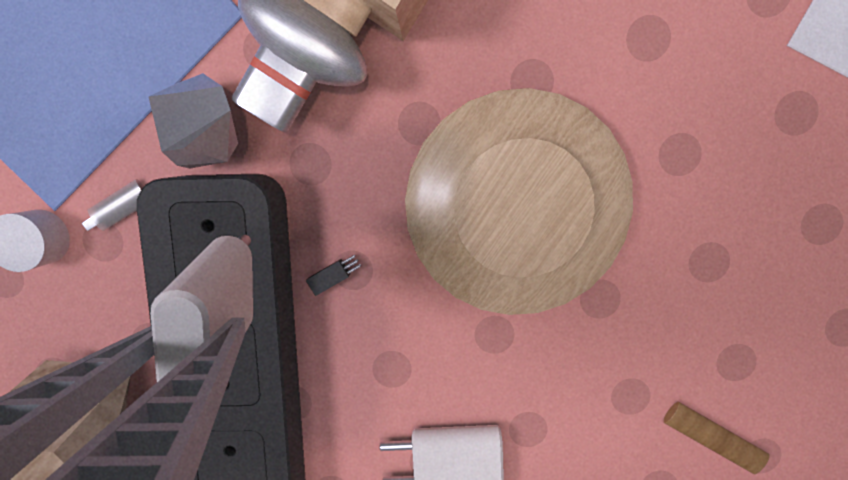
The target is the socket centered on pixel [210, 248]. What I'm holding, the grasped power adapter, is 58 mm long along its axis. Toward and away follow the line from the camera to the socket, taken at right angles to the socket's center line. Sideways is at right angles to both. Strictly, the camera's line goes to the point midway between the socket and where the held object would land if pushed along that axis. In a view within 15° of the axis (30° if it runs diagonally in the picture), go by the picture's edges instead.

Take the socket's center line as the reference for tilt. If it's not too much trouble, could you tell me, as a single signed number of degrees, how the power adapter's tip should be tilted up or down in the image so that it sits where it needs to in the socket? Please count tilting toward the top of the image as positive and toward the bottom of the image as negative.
-10°
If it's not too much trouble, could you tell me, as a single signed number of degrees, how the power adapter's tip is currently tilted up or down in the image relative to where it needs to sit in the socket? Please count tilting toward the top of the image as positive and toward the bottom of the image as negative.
+10°
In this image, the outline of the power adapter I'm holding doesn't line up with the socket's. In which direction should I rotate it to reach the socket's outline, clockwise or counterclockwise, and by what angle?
Counterclockwise, 6°.
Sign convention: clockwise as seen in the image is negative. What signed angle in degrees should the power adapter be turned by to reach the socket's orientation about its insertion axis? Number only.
6
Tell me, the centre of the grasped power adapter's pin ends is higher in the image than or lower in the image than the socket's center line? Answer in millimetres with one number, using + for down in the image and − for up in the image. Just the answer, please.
11.8
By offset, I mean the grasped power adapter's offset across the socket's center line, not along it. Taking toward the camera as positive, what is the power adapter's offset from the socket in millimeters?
22.4 mm
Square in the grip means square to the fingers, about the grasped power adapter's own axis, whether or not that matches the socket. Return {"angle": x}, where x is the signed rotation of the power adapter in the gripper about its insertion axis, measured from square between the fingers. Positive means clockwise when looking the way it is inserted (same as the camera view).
{"angle": 7}
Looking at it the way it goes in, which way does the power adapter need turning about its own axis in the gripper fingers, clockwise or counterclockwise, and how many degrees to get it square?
7° counterclockwise
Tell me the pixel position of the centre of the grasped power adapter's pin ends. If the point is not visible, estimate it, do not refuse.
[245, 265]
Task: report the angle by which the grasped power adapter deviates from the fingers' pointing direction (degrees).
8°
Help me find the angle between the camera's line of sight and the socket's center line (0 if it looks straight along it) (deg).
26°
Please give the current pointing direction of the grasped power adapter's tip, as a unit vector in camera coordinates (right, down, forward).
[-0.05, -0.33, 0.94]
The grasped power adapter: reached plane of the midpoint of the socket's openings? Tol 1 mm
no
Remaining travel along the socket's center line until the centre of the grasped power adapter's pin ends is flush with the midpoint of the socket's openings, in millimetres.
29.7 mm
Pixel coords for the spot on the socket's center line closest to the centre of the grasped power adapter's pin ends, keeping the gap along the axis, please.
[174, 264]
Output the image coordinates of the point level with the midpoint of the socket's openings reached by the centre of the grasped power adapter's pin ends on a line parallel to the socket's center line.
[271, 248]
